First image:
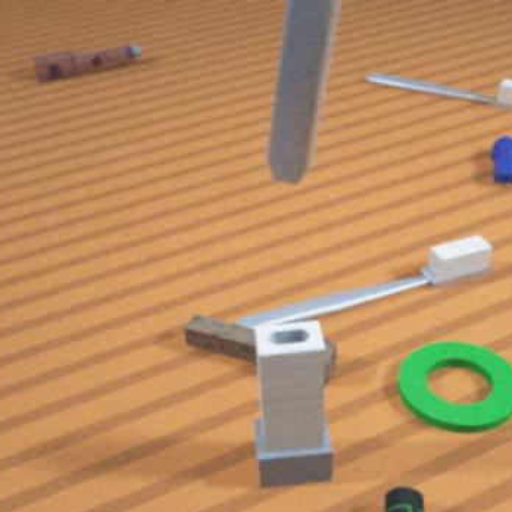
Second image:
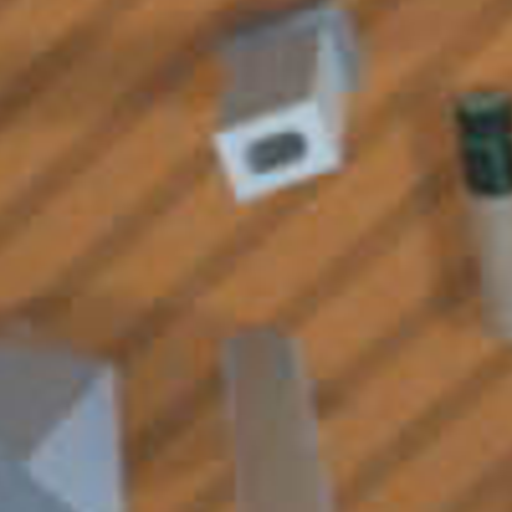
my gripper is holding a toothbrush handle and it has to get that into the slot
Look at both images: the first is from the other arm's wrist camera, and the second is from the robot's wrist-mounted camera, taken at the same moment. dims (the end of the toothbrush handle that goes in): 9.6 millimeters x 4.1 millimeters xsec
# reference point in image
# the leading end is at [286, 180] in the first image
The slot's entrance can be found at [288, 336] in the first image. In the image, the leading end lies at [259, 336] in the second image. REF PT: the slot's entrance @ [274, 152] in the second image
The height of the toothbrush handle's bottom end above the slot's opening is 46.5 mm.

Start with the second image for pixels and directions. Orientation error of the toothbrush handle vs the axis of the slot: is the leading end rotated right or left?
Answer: Left

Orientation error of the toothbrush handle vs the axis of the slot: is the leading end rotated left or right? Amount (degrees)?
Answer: Left, 8°

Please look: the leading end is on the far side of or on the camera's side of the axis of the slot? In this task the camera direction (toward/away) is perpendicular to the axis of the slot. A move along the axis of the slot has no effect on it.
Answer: Far side

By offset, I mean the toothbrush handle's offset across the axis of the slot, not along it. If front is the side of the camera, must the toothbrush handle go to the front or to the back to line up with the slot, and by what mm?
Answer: To the front, 4 mm.

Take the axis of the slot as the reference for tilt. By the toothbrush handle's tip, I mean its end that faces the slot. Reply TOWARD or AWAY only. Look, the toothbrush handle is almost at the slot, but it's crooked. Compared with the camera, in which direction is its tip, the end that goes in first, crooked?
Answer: AWAY

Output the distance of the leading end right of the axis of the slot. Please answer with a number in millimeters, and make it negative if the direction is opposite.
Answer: 2

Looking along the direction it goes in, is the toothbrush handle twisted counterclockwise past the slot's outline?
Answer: No.

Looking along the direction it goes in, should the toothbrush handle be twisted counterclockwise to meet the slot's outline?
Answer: Yes.

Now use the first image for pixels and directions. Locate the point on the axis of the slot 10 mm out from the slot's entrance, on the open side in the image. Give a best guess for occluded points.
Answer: [287, 305]

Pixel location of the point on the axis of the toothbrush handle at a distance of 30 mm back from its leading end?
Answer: [310, 26]

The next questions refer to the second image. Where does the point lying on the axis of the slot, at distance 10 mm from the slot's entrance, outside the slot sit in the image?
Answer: [269, 179]

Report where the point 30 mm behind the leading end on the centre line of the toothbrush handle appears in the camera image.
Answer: [278, 459]

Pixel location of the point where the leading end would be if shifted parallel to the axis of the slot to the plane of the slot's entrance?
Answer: [285, 179]

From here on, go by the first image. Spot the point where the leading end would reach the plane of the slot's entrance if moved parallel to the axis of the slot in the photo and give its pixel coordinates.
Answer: [291, 348]

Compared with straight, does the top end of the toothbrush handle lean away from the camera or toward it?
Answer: away

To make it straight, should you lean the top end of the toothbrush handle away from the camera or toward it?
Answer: toward
